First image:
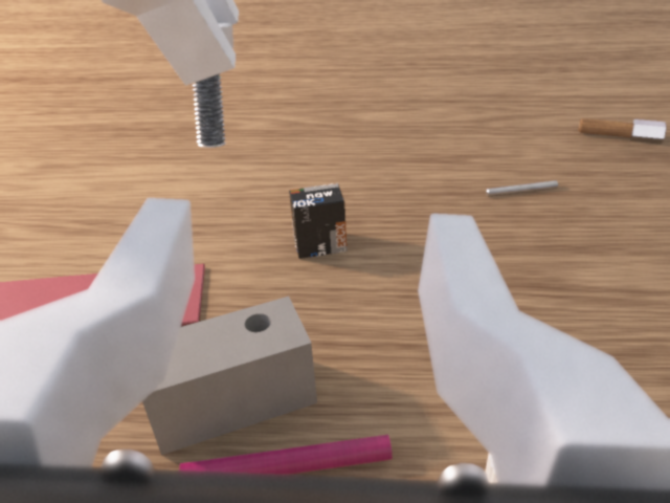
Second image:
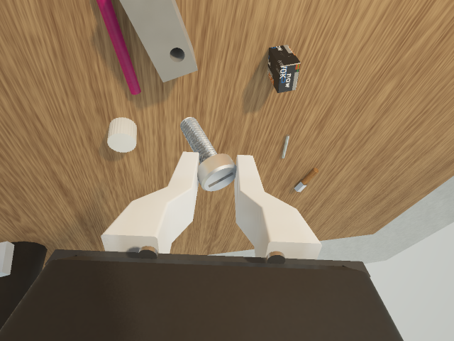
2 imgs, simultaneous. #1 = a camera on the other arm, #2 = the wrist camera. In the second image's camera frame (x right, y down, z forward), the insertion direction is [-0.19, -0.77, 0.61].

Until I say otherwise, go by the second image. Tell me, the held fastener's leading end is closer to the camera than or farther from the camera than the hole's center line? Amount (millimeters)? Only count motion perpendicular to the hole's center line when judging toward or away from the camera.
6 mm closer
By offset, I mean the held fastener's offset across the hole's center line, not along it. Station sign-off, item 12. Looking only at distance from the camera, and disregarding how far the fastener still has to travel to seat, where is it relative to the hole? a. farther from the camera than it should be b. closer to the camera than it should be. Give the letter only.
b
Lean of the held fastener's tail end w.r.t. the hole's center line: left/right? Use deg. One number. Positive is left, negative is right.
-16
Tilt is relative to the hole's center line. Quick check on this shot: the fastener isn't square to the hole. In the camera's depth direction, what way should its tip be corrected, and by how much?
Away from the camera, 4°
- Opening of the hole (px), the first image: [257, 322]
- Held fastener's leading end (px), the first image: [211, 144]
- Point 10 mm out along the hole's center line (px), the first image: [254, 306]
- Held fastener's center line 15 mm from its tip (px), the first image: [208, 101]
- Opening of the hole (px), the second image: [177, 55]
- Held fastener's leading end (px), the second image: [188, 123]
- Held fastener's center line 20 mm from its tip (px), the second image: [203, 149]
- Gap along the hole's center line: 87 mm
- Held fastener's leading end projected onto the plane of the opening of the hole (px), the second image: [177, 47]
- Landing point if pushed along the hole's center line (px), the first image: [244, 323]
